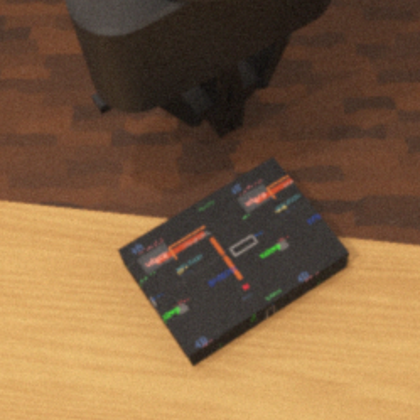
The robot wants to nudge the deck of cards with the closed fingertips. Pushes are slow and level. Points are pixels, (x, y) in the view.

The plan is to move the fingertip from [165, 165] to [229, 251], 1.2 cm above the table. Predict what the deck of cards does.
It slides along with almost no turn.
